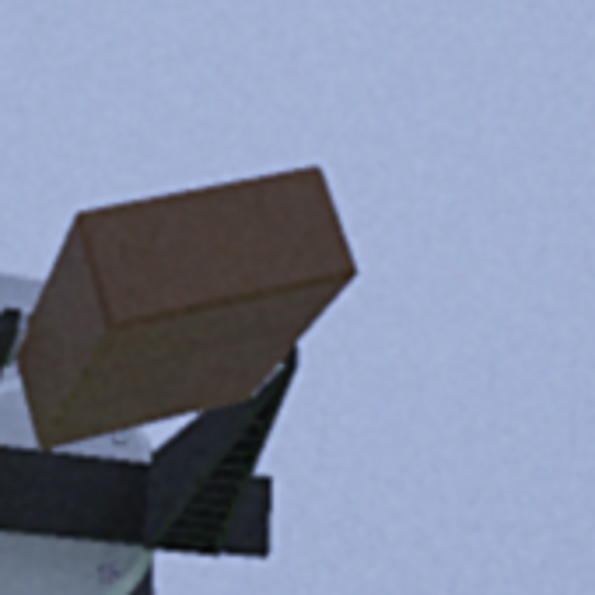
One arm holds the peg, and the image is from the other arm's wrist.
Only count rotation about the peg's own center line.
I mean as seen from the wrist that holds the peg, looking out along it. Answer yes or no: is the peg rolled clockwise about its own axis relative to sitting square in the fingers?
Yes

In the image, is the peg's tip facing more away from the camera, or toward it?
Toward

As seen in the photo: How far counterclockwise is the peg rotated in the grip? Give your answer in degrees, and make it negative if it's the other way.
21
